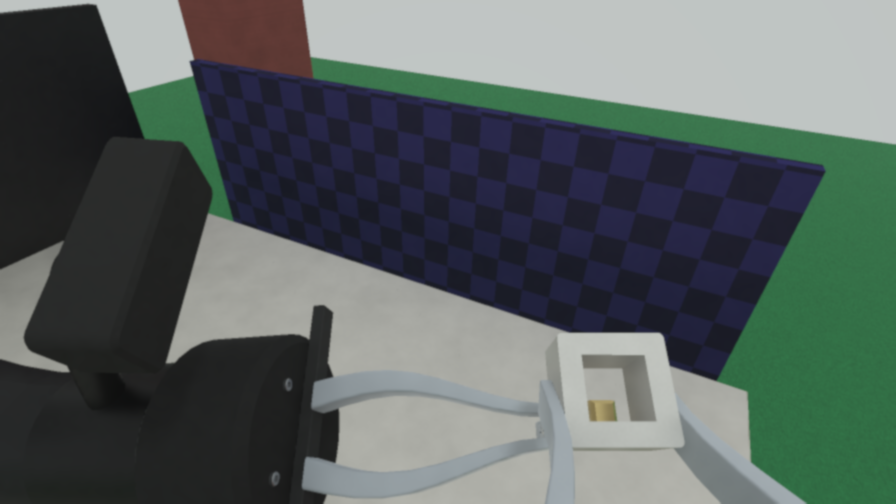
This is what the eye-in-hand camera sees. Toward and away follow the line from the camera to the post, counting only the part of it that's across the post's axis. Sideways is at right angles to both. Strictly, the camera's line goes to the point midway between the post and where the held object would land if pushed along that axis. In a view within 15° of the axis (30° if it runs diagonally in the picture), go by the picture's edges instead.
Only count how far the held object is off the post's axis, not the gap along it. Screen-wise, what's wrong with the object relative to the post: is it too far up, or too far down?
It's too far up on the screen.
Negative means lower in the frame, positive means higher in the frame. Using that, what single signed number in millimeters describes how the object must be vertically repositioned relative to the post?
-4.7 mm
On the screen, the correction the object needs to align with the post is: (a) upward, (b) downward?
(b) downward
